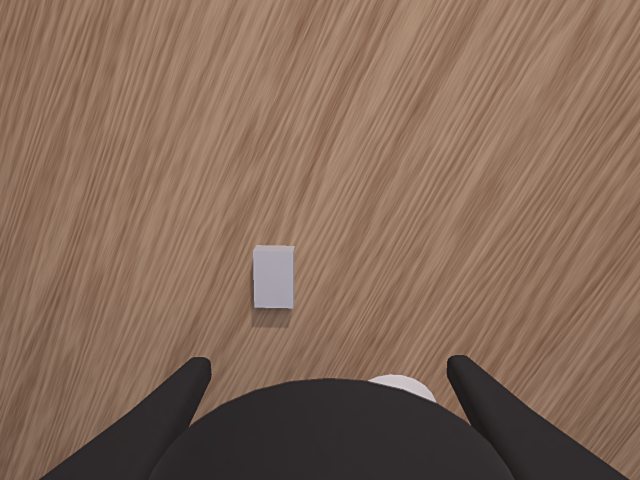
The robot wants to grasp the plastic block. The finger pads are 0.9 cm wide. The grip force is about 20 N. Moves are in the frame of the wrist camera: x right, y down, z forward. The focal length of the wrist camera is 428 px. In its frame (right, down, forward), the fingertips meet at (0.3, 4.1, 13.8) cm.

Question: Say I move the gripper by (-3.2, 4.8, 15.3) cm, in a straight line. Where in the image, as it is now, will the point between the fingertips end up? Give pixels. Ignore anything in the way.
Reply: (276, 371)

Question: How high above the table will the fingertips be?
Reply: 3.8 cm

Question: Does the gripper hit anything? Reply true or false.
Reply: false

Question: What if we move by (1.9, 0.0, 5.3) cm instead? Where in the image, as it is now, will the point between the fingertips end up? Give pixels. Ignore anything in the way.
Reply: (369, 332)
